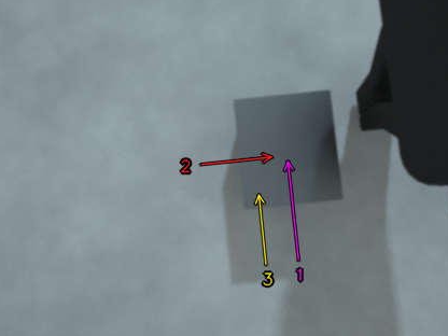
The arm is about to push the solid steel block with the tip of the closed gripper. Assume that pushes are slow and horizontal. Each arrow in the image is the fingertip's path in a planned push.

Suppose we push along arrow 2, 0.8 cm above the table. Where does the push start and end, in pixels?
From [200, 164] to [271, 157]

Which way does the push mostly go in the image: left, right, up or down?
right

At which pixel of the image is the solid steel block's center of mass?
[285, 153]

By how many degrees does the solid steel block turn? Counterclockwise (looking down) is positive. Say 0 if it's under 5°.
0
